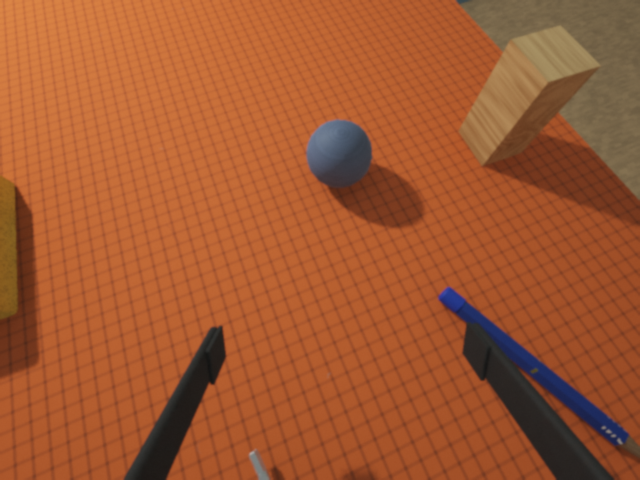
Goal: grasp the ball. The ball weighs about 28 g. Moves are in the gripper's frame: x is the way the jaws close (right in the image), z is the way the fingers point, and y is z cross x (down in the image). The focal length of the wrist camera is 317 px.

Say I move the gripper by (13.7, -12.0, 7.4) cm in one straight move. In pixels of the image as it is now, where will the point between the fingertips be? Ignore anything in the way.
(589, 62)

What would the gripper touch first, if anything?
Nothing
